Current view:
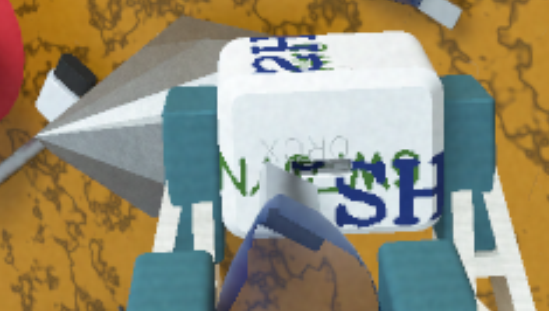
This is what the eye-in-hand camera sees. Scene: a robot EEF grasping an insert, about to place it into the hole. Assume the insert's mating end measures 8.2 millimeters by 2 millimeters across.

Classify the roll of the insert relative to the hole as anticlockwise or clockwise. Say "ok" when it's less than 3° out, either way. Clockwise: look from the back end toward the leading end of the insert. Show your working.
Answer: Across its leading end, its midline runs from [263, 166] to [312, 190]
Matched to the hole, that would run from [260, 179] to [315, 177]
So it's rolled about 29° clockwise
So: Clockwise

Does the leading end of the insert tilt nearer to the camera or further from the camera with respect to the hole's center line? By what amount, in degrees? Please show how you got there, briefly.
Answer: If it were straight, the insert would be seen about 27° from end-on
It's seen about 23° from end-on
Its back end leans 27 - 23 = 4° nearer to the camera, so its leading end points further from the camera
So: Further, 4°

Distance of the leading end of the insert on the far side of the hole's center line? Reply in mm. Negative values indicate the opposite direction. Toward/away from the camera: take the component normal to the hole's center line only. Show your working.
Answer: Leading end at [288, 178], hole at [321, 168]
Gap along the axis ≈ 0.4 mm
Pushed straight in, it lands at [288, 177]
Its miss has a component of 3.9 px further from the camera
Scale that way ≈ 6.51 px/mm
Offset = 3.9 / 6.51 = 0.6 mm
So: 0.6

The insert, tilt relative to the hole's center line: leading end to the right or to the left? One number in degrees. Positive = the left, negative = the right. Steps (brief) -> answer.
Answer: Leading end at [288, 178]
30 mm back along its center line: [296, 285]
If it were straight, that would be at [301, 302]
The difference has a component of 3.4 px to the left
At about 8.88 px/mm, that's 3.4 / 8.88 = 0.4 mm
Its back end leans asin(0.4 / 30) = 1° that way, so its leading end points to the right
So: -1
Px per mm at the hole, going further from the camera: 6.5
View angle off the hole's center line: 27°
